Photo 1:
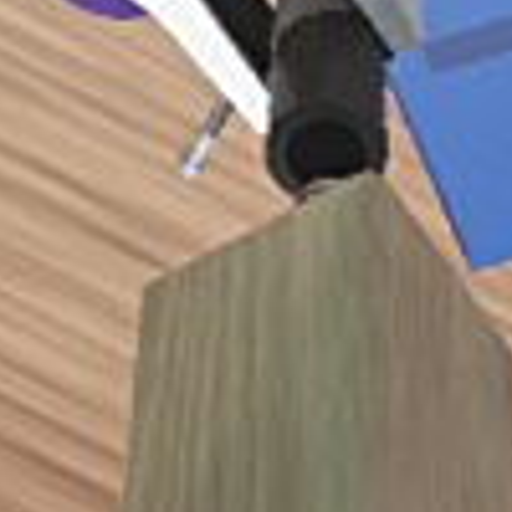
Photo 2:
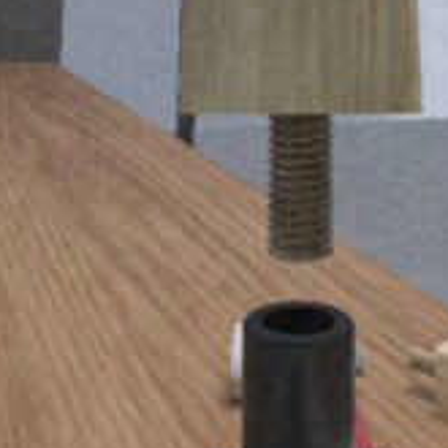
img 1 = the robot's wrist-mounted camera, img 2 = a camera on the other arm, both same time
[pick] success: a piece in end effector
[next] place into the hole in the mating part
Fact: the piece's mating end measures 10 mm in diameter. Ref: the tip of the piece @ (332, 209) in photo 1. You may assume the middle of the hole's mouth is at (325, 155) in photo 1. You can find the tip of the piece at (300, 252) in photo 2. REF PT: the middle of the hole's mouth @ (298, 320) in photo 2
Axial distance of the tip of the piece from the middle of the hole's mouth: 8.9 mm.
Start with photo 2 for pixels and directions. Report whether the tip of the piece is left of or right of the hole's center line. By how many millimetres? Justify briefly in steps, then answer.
Tip at (300, 252), hole at (298, 320)
Gap along the axis ≈ 8.9 mm
Pushed straight in, it lands at (300, 314)
Its miss has a component of 2.0 px right
Scale that way ≈ 6.95 px/mm
Offset = 2.0 / 6.95 = 0.3 mm
Answer: Right, 0.3 mm
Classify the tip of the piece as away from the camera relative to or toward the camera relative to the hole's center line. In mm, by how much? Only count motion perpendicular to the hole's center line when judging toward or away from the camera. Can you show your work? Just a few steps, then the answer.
Photo 2: tip at (300, 252), hole at (298, 320)
Photo 1: tip at (332, 209), hole at (325, 155)
Let g be the gap along the axis, d the offset away from photo 2's camera, and s the offset to the right in photo 2
s ≈ 0.3 mm
In photo 2 it looks 9.1 mm out along the axis: 0.93 g + 0.36 d = 9.1
In photo 1 it looks 0.9 mm across the axis (right is positive): 0.55 d - 0.84 s = 0.9
Solving: g = 9.0 mm, d = 2.1 mm
Answer: Away, 2.1 mm
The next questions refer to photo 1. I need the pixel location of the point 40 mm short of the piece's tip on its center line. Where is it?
(328, 439)
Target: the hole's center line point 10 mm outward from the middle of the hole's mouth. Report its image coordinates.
(324, 201)
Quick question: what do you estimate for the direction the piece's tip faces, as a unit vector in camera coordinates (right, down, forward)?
[0.02, -0.40, 0.92]
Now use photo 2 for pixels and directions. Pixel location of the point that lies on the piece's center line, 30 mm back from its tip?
(300, 45)
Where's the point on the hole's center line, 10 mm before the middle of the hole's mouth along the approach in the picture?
(298, 249)
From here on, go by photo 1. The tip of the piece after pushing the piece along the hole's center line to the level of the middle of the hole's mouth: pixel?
(332, 168)
